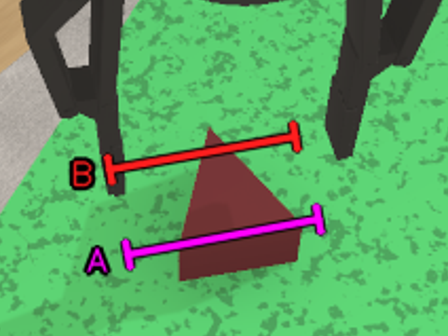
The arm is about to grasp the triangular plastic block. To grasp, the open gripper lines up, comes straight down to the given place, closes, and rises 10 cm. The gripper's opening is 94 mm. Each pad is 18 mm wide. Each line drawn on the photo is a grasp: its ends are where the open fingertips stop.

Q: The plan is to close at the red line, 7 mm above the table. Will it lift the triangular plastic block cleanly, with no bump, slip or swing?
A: Yes
